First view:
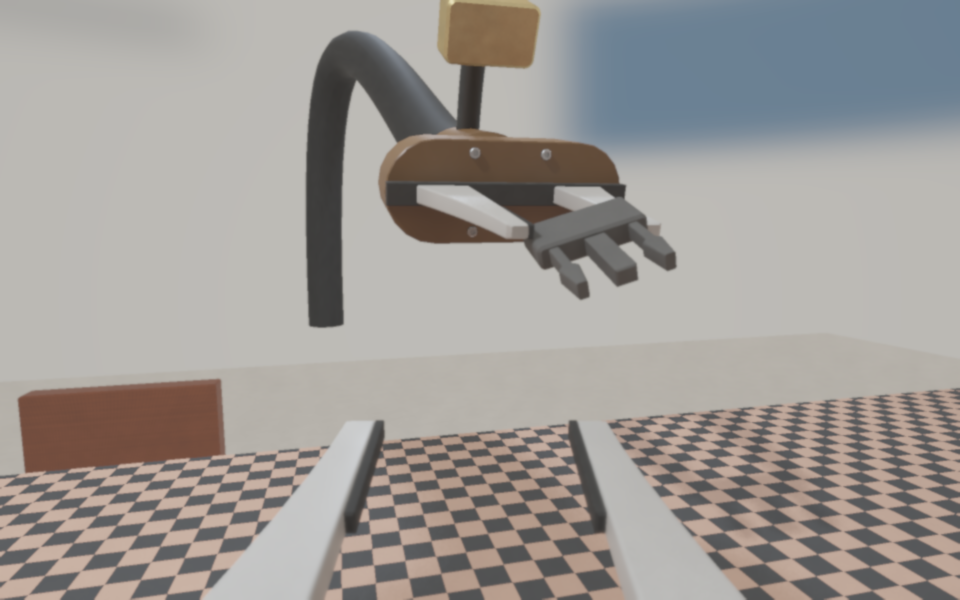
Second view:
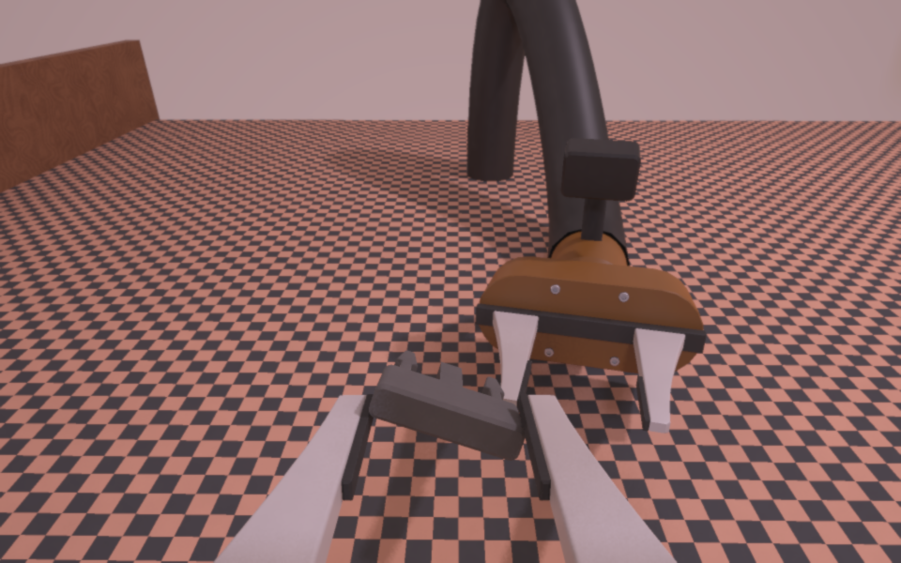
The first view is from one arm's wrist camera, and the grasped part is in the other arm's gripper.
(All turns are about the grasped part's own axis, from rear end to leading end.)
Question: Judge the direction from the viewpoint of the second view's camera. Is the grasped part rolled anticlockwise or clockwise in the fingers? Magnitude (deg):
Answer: clockwise, 18 degrees
